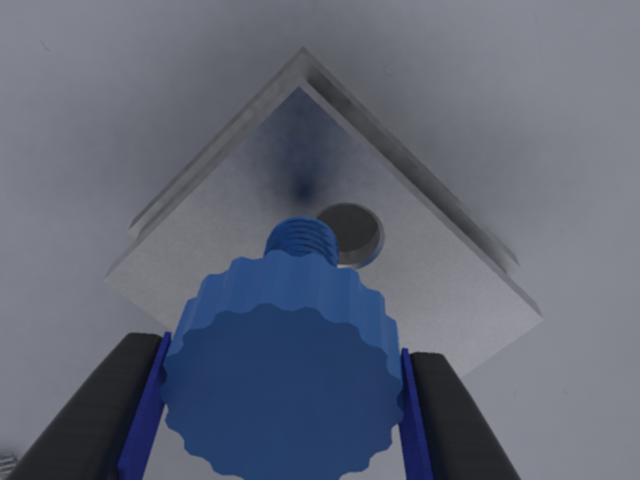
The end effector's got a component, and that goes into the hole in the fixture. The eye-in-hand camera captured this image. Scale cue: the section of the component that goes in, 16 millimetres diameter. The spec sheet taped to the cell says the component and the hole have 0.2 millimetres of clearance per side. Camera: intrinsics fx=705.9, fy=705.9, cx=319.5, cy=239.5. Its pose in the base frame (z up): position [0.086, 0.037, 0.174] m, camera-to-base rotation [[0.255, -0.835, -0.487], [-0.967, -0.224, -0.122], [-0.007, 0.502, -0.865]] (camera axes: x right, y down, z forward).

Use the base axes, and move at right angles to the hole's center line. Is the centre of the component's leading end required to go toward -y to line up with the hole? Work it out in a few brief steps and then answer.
Move to the right ≈ 9.5 mm, along [0.26, -0.97, 0.00]
Move further from the camera ≈ 4.1 mm, along [-0.97, -0.26, 0.00]
y: 9.5 × -0.97 + 4.1 × -0.26 = -10.3 mm
So: Yes
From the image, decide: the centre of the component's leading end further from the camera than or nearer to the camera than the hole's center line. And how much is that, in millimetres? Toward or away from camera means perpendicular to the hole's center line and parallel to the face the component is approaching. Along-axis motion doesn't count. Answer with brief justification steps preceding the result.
Tip at (302, 246), hole at (345, 237)
Gap along the axis ≈ 11.0 mm
Pushed straight in, it lands at (304, 222)
Its miss has a component of 15.6 px nearer to the camera
Scale that way ≈ 3.77 px/mm
Offset = 15.6 / 3.77 = 4.1 mm
So: 4.1 mm nearer
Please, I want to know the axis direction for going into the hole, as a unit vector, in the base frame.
[0.00, 0.00, -1.00]
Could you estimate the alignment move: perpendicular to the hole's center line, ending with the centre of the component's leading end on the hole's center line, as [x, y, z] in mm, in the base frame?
[-1.6, -10.3, 0.0]
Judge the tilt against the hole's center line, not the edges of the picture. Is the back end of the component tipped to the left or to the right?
left
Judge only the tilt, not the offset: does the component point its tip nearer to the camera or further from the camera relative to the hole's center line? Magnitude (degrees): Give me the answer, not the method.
1° further
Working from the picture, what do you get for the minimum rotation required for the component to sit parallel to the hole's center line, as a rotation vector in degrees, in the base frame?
[2, 0, 0]
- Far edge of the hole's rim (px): (344, 267)
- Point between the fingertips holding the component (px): (285, 364)
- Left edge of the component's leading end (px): (269, 245)
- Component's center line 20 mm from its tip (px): (295, 298)
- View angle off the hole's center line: 30°
